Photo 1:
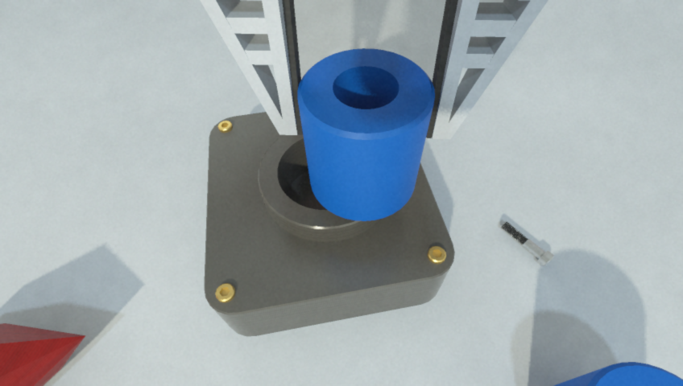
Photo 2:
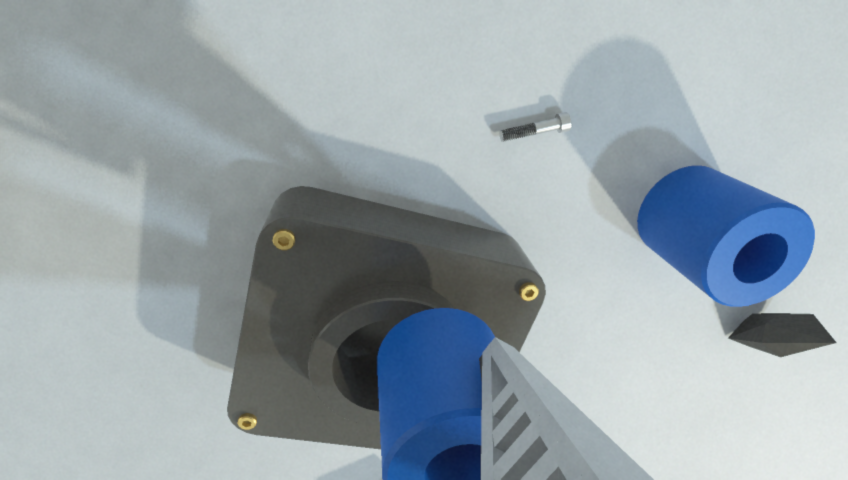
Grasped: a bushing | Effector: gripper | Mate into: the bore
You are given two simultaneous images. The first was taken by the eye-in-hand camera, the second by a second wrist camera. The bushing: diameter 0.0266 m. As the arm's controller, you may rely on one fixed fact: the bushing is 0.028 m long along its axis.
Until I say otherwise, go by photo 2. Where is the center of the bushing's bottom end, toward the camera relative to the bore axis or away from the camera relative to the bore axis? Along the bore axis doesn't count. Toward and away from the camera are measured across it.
toward
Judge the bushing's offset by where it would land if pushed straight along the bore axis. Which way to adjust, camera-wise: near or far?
Far.
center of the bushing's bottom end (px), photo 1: (362, 176)
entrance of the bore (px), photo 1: (326, 168)
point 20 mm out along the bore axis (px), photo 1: (321, 113)
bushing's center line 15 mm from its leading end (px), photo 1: (364, 134)
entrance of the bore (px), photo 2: (391, 368)
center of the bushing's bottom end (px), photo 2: (438, 358)
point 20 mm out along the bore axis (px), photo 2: (397, 438)
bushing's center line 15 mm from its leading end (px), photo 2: (449, 410)
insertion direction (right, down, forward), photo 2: [-0.12, -0.43, 0.89]
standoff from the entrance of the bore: 4 mm
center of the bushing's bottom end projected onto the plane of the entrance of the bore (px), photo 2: (435, 345)
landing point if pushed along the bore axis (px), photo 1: (362, 186)
